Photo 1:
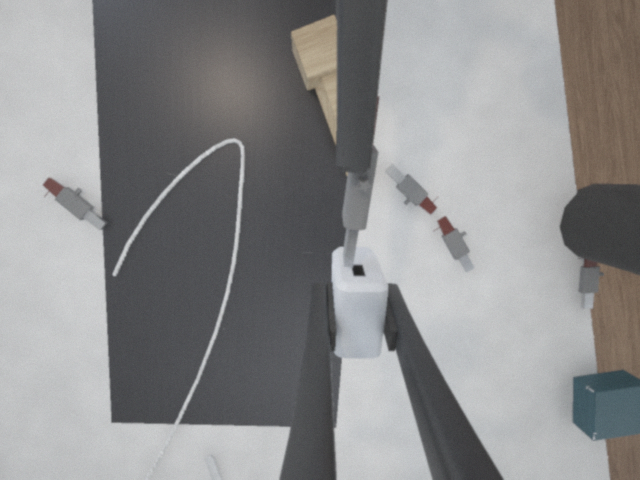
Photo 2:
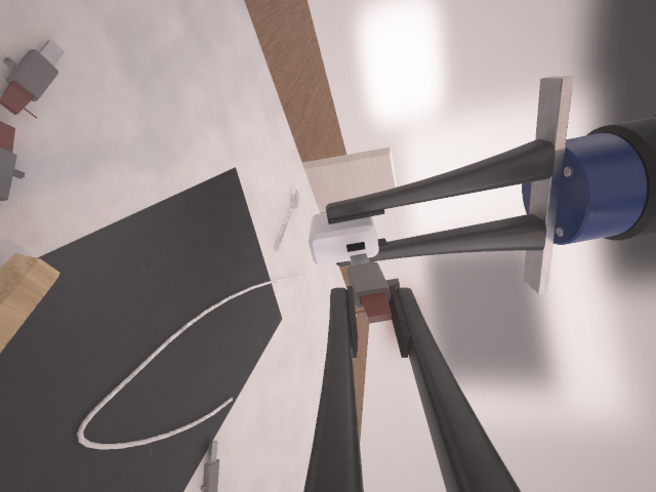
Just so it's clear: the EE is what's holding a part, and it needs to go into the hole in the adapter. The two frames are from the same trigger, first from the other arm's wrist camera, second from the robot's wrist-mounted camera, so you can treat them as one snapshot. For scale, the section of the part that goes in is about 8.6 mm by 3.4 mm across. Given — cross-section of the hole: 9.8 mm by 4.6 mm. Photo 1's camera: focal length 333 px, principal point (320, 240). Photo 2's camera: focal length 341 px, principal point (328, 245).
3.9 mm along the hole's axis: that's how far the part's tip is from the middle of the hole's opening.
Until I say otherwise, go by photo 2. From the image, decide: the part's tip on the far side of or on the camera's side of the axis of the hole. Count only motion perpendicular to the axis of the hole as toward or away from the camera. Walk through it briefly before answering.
Photo 2: tip at (358, 257), hole at (355, 246)
Photo 1: tip at (347, 261), hole at (358, 270)
Let g be the gap along the axis, d the offset away from photo 2's camera, and s the offset to the right in photo 2
s ≈ 0.4 mm
In photo 2 it looks 5.6 mm out along the axis: 0.45 g + 0.89 d = 5.6
In photo 1 it looks 3.0 mm out along the axis: 0.89 g - 0.06 d - 0.46 s = 3.0
Solving: g = 3.9 mm, d = 4.3 mm
=> far side
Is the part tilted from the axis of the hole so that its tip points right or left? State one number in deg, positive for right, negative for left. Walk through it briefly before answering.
Tip at (358, 257)
50 mm back along its center line: (376, 307)
If it were straight, that would be at (367, 317)
The difference has a component of 9.5 px right
At about 2.57 px/mm, that's 9.5 / 2.57 = 3.7 mm
Its tail end leans asin(3.7 / 50) = 4° that way, so its tip points left
=> -4
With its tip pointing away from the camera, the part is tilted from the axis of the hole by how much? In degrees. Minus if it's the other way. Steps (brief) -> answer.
Tip at (358, 257)
50 mm back along its center line: (376, 307)
If it were straight, that would be at (367, 317)
The difference has a component of 8.4 px towards the camera
At about 2.07 px/mm, that's 8.4 / 2.07 = 4.1 mm
Its tail end leans asin(4.1 / 50) = 5° that way, so its tip points away from the camera
=> 5
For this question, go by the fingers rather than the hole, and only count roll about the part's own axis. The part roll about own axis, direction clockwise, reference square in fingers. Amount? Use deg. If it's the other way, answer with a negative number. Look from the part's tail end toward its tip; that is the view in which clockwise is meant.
-9
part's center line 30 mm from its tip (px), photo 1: (359, 184)
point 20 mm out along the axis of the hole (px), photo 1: (361, 220)
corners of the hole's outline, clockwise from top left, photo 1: (350, 264), (362, 264), (366, 276), (353, 276)
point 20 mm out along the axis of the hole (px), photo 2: (358, 265)
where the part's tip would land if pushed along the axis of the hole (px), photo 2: (357, 253)
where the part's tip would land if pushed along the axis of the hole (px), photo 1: (347, 270)
